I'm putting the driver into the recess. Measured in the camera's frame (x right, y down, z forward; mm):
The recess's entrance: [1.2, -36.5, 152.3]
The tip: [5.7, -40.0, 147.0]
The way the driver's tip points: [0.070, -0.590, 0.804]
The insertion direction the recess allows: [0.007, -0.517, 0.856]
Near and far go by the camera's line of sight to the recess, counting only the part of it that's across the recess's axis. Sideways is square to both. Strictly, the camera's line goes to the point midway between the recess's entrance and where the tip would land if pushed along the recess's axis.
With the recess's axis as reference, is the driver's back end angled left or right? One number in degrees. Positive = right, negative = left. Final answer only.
-4
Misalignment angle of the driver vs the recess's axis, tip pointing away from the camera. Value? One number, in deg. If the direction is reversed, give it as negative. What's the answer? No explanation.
-5
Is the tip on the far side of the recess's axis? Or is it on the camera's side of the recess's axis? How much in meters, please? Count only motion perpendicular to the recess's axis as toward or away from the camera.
camera's side, 0.0055 m
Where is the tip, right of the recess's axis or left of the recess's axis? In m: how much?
right, 0.0048 m
